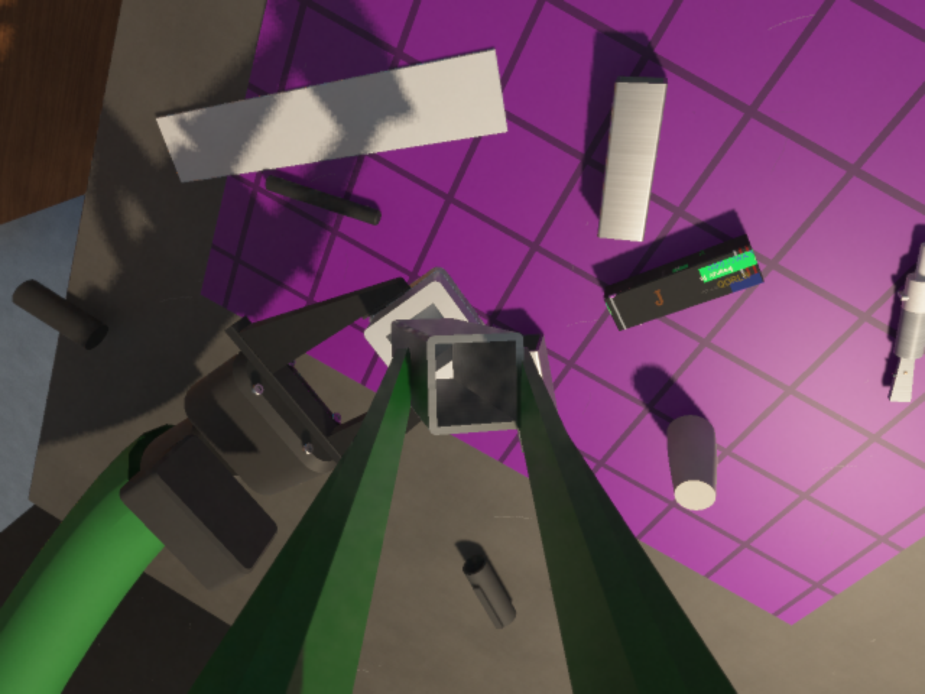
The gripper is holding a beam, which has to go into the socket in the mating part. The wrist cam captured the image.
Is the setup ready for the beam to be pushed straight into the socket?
No. Tilt the beam's back end 11 degrees left and 13 degrees away from the camera, pivoting on its leading end. Twist it 36 degrees counterclockwise, as seen from its back end. Move the beam 4.5 mm away from the camera. Then push it straight in.

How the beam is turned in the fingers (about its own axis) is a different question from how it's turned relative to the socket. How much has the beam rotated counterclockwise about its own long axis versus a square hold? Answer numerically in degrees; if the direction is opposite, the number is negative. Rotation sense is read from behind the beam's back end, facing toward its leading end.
1
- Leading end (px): [425, 352]
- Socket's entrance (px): [426, 343]
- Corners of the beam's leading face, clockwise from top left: [390, 320], [456, 317], [458, 383], [392, 386]
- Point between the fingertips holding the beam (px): [462, 371]
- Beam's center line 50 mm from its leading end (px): [462, 374]
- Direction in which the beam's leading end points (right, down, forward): [-0.22, -0.09, 0.97]
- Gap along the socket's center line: 26.3 mm
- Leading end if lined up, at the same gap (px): [422, 366]
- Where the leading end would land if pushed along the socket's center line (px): [429, 330]
